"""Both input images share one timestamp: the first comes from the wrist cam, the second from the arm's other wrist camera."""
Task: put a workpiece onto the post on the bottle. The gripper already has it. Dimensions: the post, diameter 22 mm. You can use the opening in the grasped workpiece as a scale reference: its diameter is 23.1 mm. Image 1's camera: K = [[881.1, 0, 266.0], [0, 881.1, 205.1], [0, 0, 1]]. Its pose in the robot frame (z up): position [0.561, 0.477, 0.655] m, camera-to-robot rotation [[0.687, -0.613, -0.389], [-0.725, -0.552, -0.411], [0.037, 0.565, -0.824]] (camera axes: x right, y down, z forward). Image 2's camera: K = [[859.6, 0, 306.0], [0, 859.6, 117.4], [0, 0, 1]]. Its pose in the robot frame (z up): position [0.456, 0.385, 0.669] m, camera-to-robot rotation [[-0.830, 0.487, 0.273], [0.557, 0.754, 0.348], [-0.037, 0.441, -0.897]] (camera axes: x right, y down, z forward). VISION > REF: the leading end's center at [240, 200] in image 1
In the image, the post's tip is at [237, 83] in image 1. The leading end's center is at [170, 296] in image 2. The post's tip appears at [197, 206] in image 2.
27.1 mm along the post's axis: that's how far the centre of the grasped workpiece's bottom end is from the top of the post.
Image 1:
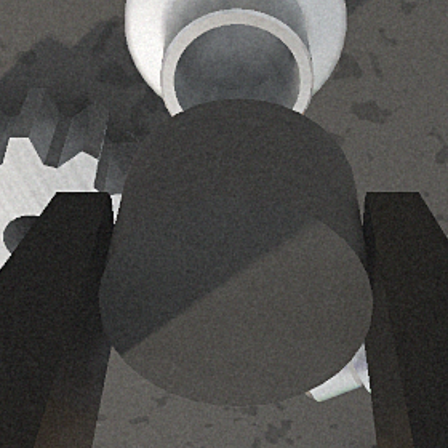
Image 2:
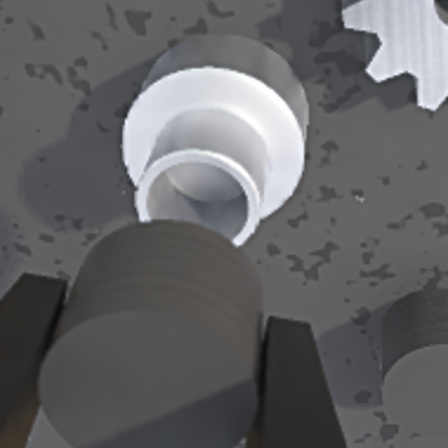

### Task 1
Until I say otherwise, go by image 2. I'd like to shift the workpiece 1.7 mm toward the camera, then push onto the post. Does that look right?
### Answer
Not yet. That move goes the wrong way. Tilt the workpiece's tail end 2.1 deg left, pivoting on its leading end. Move the workpiece 1.7 mm away from the camera. Then push it straight on.
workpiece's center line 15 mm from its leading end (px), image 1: [237, 281]
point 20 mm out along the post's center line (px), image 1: [239, 156]
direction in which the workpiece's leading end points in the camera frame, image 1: [0.00, -0.57, 0.82]
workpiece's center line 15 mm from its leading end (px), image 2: [154, 370]
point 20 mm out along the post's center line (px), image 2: [178, 276]
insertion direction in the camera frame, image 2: [0.04, -0.44, 0.90]
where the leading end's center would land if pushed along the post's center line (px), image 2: [198, 198]
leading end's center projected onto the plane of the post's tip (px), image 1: [238, 94]
